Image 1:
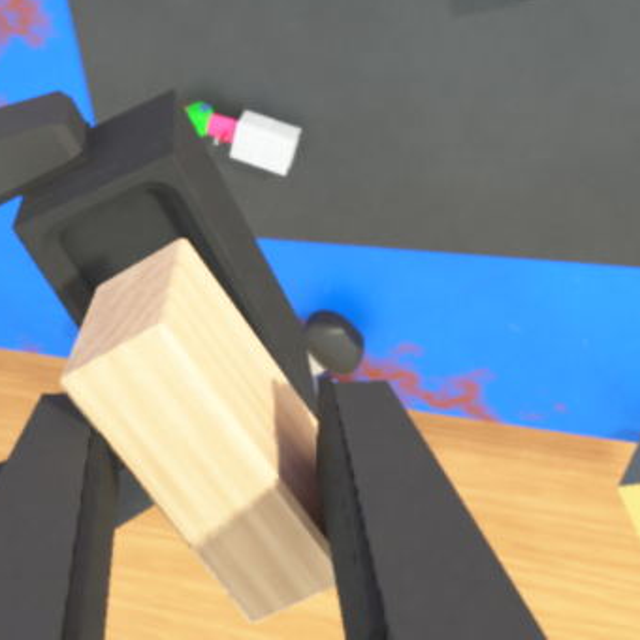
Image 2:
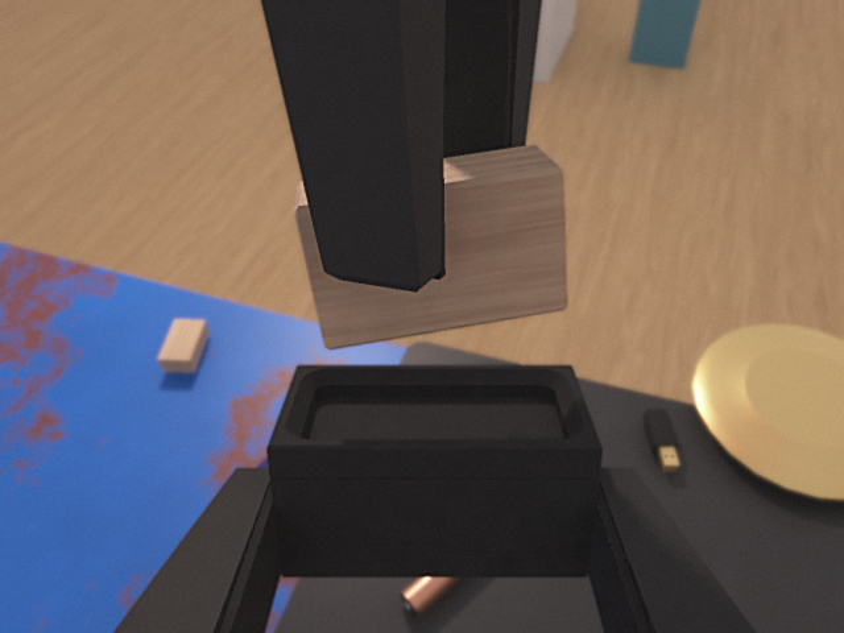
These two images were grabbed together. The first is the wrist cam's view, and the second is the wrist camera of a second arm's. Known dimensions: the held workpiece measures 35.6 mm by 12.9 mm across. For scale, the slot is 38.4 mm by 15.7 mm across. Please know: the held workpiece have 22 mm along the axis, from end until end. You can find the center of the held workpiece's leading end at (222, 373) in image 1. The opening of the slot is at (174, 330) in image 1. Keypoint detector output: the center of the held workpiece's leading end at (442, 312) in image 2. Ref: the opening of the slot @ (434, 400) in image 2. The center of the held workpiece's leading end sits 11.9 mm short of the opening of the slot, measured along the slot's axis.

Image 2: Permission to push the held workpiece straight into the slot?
No. Tilt the held workpiece's rear end 7° to the right and 3° further from the camera, pivoting on its leading end. Turn it 8° clockwise, as seen from its rear end. Shift the held workpiece 1.1 mm to the left and 6.0 mm nearer to the camera. Then slide it straight in.

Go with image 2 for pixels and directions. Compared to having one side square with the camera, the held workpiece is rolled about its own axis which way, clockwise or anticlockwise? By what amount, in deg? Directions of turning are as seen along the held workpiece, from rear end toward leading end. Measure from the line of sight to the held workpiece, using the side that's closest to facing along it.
Anticlockwise, 5°

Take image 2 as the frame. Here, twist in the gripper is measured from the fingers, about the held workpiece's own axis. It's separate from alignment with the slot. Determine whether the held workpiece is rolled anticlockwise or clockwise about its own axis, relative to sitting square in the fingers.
Anticlockwise
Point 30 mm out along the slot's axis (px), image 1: (173, 489)
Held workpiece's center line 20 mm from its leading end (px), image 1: (210, 476)
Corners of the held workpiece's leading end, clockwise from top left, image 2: (330, 313), (542, 278), (563, 310), (330, 350)
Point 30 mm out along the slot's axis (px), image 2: (434, 207)
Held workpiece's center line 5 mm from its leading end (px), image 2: (438, 282)
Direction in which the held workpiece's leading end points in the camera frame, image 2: [0.12, 0.88, 0.47]
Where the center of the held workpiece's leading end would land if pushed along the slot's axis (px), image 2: (442, 380)
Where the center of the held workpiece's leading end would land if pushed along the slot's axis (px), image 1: (219, 319)

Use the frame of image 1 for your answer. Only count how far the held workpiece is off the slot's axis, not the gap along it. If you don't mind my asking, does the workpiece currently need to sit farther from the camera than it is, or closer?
farther

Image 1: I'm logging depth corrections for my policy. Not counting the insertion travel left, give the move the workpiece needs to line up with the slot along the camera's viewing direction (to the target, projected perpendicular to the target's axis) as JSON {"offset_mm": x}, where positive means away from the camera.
{"offset_mm": 1.5}

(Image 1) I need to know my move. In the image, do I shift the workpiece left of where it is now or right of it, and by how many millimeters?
Left of it, 6.0 mm

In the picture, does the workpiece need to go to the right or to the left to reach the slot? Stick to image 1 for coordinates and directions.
It needs to go to the left.
